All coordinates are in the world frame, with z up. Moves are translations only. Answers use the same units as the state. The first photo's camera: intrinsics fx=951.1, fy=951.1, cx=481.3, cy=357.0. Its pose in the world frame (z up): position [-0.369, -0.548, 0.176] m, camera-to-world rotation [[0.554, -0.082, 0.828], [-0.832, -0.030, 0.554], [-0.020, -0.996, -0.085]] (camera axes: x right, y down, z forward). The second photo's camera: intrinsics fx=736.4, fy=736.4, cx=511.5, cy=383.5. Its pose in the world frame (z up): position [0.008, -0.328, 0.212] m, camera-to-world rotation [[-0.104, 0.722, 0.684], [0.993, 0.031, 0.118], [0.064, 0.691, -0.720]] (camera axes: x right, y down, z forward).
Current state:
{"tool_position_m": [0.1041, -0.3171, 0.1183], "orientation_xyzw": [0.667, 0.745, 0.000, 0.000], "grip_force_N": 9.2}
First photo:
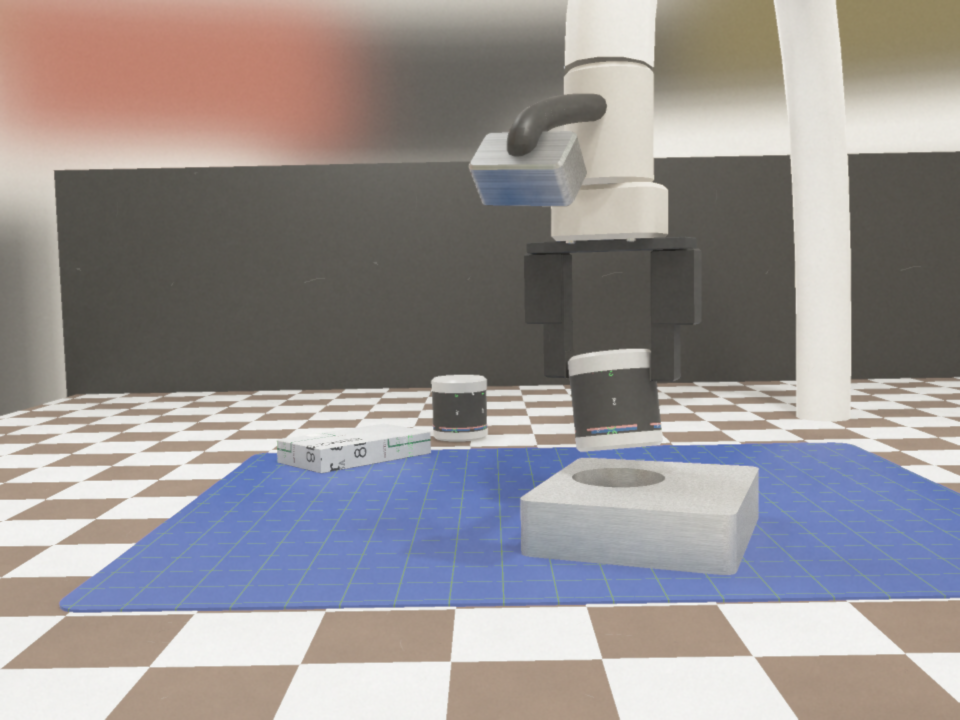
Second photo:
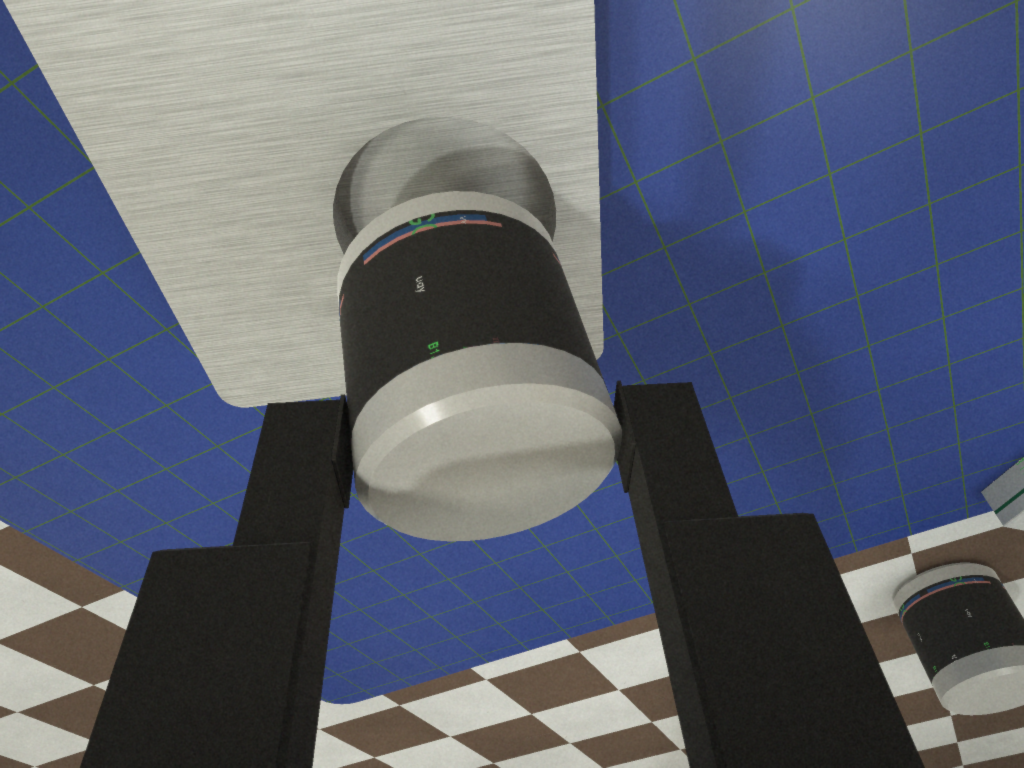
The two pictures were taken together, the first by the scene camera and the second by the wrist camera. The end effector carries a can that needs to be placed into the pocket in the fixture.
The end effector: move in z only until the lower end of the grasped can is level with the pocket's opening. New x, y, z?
[0.1041, -0.3171, 0.1029]
